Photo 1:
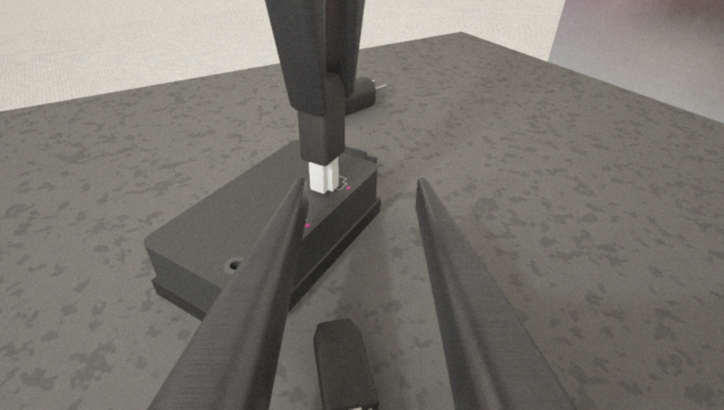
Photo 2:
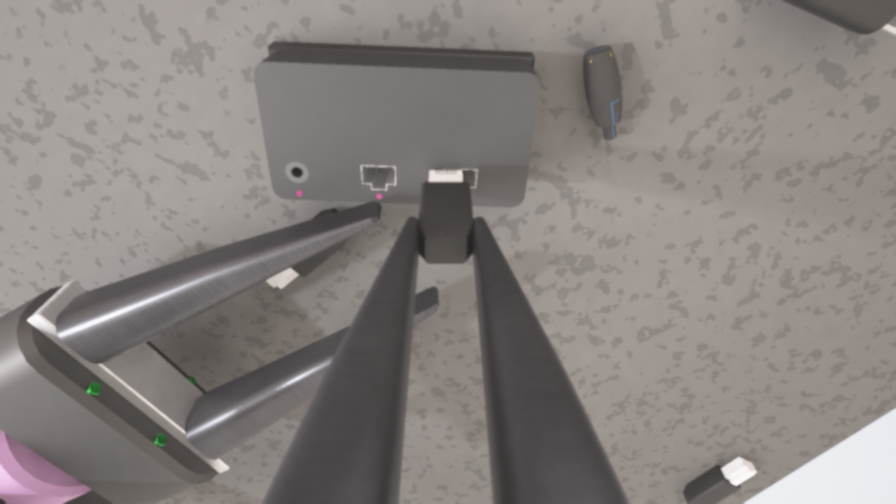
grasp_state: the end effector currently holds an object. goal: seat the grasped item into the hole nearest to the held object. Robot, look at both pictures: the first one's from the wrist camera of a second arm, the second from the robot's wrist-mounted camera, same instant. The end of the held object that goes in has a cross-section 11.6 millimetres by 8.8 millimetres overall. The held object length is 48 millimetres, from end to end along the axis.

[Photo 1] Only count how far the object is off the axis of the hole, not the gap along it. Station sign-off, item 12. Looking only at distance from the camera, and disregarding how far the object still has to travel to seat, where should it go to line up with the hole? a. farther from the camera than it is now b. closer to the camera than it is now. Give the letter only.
a
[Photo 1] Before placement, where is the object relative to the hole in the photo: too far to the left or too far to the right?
It's too far to the left.
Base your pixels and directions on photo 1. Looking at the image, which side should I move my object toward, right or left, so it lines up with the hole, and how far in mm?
Right, 3 mm
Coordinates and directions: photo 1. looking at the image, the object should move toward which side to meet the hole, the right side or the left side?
the right side
